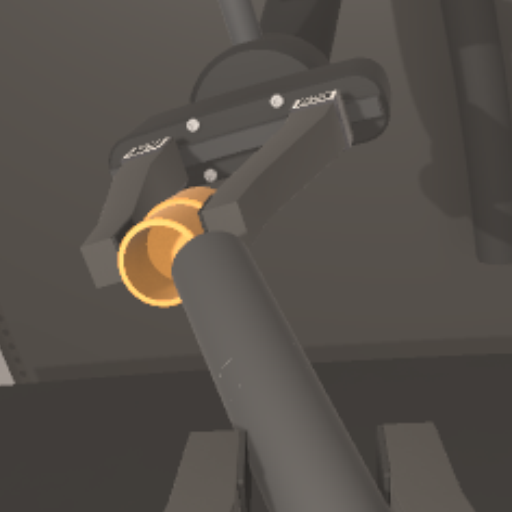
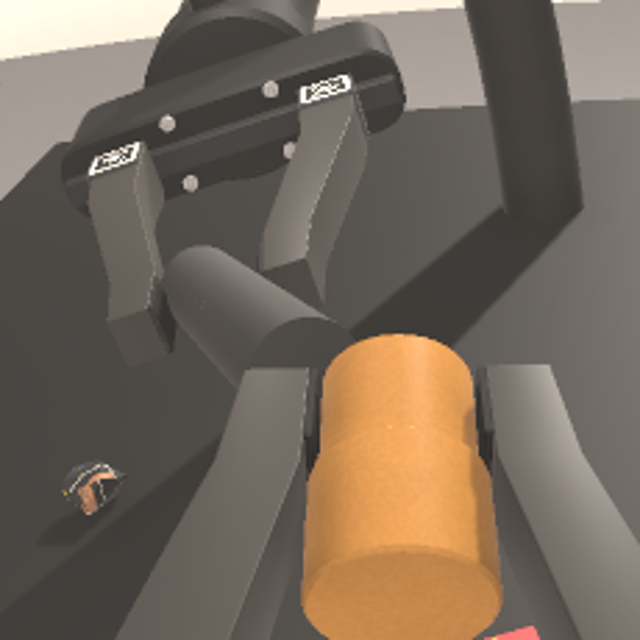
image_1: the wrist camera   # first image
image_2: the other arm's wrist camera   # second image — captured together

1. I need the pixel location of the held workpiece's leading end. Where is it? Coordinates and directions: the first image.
[210, 265]

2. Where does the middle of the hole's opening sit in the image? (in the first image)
[160, 263]

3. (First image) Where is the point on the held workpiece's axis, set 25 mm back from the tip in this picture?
[239, 327]

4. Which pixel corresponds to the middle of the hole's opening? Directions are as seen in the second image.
[397, 388]

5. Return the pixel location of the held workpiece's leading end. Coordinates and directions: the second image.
[306, 376]

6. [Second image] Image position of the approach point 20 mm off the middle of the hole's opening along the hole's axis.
[396, 304]

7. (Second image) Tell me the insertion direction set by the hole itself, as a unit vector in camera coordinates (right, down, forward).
[0.06, 0.71, -0.70]

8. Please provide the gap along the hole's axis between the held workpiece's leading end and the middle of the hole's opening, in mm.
5.8

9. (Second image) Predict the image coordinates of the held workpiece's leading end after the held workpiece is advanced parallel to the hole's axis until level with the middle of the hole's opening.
[305, 402]

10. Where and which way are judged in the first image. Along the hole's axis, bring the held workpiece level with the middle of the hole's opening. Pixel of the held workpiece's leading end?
[216, 259]

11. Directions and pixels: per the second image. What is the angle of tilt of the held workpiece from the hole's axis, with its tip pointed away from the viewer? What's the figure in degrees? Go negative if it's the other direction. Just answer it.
-30

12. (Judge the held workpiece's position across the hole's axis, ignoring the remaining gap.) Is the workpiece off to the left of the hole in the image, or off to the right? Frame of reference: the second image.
It's off to the left.

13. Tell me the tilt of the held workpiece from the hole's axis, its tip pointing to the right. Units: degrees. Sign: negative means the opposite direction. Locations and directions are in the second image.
19

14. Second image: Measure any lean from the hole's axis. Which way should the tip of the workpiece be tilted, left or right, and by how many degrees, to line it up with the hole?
Left, 19 degrees

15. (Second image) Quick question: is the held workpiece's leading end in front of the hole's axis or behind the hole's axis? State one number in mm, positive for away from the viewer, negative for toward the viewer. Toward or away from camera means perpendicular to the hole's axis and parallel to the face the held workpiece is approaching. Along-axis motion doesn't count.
3.7

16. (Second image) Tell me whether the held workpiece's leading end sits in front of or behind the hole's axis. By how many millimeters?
3.7 mm behind
